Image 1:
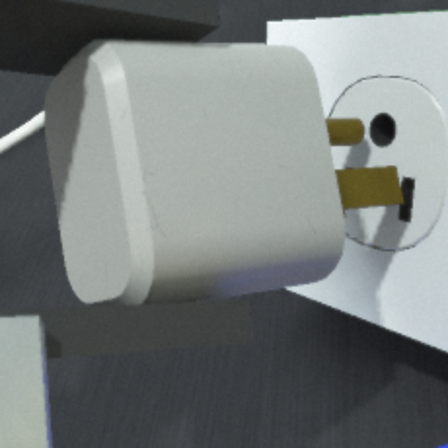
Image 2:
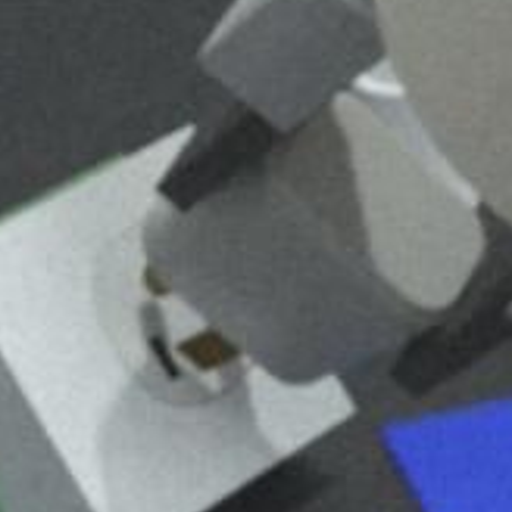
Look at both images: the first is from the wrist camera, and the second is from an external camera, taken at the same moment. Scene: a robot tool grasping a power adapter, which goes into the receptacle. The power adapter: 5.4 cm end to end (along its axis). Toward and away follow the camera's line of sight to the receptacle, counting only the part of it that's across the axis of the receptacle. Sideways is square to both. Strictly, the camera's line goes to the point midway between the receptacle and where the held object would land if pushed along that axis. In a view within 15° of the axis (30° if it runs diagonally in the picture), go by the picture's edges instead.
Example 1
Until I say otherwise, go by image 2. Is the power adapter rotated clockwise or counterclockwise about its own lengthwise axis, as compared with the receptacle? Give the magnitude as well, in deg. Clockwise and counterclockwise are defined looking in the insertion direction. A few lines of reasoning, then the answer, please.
Across its tip, its midline runs from (144, 274) to (222, 342)
Matched to the receptacle, that would run from (156, 263) to (210, 353)
So it's rolled about 22° counterclockwise
Answer: counterclockwise, 22°

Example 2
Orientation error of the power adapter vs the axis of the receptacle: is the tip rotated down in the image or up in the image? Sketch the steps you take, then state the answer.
Tip at (183, 308)
50 mm back along its center line: (370, 211)
If it were straight, that would be at (372, 220)
The difference has a component of 9.1 px up in the image
At about 6.81 px/mm, that's 9.1 / 6.81 = 1.3 mm
Its tail end leans asin(1.3 / 50) = 1° that way, so its tip points down in the image
Answer: down
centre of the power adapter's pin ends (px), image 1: (362, 164)
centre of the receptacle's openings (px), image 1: (379, 164)
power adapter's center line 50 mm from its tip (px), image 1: (108, 181)
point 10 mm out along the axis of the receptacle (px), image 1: (335, 168)
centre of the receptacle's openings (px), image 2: (177, 311)
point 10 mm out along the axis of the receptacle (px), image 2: (213, 295)
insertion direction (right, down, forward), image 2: [-0.72, 0.28, 0.64]
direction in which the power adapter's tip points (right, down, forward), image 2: [-0.71, 0.30, 0.63]
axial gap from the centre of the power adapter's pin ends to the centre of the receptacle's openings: 3.0 mm
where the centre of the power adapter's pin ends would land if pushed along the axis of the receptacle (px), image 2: (173, 313)
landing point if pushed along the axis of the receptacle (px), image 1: (375, 163)
